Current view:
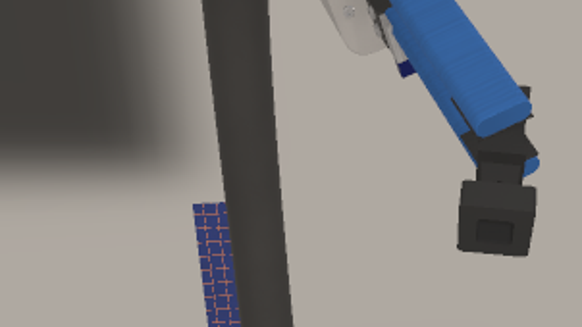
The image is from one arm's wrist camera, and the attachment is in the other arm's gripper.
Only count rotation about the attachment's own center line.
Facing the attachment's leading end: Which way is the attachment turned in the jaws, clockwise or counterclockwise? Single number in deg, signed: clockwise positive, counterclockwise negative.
13

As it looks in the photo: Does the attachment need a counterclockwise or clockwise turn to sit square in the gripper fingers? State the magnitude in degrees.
counterclockwise, 13°
